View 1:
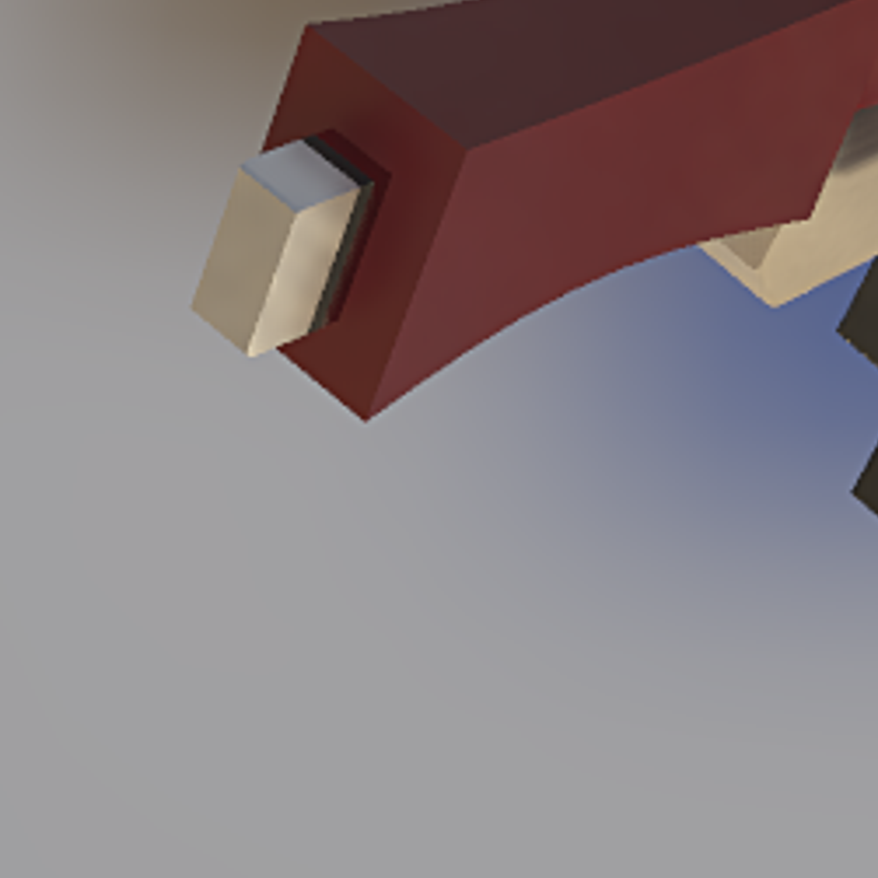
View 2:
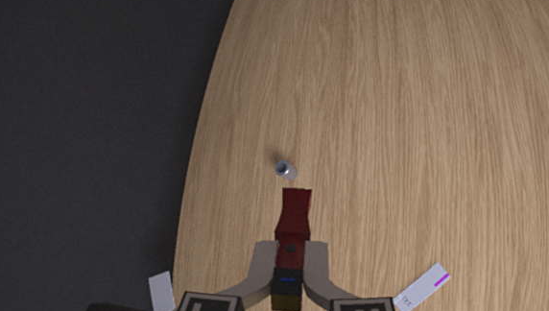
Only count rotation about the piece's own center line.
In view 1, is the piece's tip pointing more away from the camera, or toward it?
Toward
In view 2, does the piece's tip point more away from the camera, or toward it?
Away
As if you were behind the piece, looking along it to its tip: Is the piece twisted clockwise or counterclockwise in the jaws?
Clockwise
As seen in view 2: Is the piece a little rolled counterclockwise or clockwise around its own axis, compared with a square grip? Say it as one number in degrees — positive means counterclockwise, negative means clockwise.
-4.2
